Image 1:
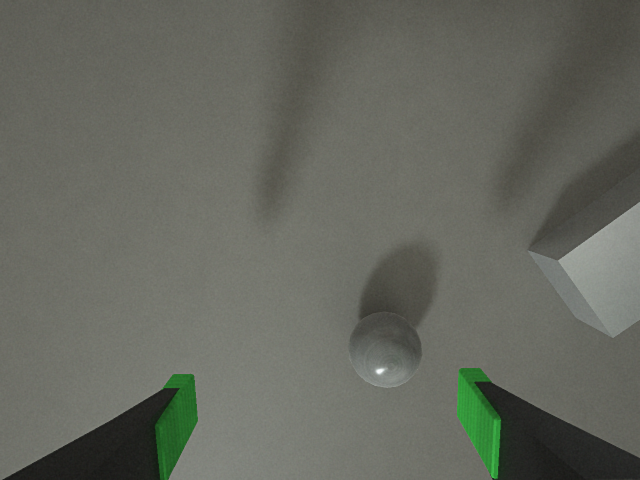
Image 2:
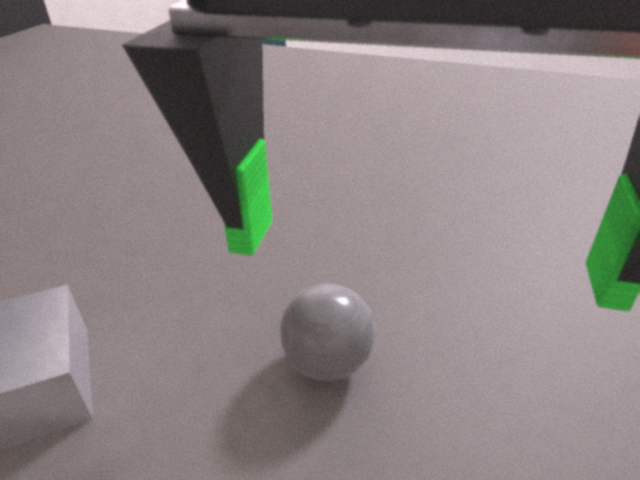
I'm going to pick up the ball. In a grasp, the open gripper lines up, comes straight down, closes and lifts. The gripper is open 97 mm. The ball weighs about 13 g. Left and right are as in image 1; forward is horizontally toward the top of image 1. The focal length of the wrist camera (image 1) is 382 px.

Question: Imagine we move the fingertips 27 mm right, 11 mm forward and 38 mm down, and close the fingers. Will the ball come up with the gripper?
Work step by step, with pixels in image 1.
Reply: Open fingertips: [278, 330] and [488, 325]
Their height above the table: 18 mm
Way in: clear.
The fingers overlap it by 16 mm from their tips.
Width at the pads: 32 mm
Once gripped, the pads press on it about 15° from head-on.
Weight: about 13 g
Center of mass: [384, 348], 10 mm horizontally from the middle of where it's gripped
The pads can hold that.
Answer: Yes
